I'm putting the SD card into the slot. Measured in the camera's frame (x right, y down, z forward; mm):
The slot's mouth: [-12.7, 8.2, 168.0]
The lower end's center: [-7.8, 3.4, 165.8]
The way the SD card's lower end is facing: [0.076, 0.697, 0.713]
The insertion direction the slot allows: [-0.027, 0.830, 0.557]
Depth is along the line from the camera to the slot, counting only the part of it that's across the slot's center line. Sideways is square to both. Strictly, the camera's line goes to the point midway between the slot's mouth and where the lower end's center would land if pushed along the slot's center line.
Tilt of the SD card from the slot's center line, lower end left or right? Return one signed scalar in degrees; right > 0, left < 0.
7

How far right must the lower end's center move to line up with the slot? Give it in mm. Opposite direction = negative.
-4.8

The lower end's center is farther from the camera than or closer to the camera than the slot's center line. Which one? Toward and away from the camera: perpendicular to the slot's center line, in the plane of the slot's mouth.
farther

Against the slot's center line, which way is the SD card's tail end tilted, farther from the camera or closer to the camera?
closer
